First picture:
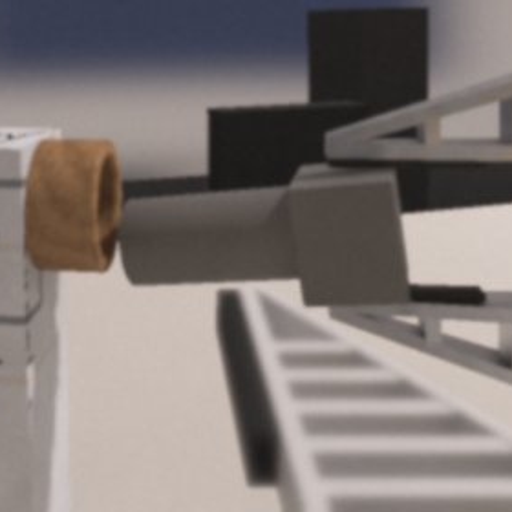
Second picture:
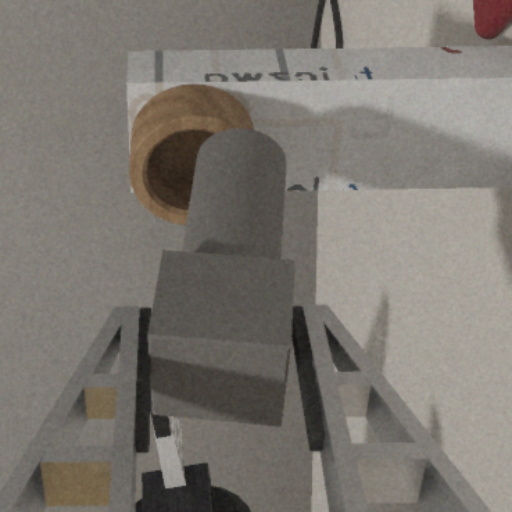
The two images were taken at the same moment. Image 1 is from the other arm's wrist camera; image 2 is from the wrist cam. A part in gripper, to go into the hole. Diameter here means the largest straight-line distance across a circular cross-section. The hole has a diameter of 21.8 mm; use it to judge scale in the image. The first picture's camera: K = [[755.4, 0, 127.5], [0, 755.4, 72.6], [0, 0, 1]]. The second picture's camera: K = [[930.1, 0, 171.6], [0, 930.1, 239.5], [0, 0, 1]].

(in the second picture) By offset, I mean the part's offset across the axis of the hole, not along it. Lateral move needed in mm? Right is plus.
-10.6 mm
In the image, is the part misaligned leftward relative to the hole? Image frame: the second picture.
No
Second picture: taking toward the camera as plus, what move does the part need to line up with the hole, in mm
-4.6 mm
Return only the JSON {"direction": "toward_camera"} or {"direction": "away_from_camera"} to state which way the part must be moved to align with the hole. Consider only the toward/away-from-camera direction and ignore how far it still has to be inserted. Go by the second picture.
{"direction": "away_from_camera"}
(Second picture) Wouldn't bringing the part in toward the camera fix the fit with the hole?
No
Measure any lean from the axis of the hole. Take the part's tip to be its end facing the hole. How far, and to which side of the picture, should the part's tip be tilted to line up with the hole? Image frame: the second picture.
9° to the left
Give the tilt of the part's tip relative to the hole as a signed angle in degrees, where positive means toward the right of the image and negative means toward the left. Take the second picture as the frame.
+9°
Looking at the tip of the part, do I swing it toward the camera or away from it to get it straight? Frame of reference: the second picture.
Away
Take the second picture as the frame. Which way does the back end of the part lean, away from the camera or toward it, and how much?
Away from the camera, 8 degrees.
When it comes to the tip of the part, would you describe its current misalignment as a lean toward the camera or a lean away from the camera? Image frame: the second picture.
Toward
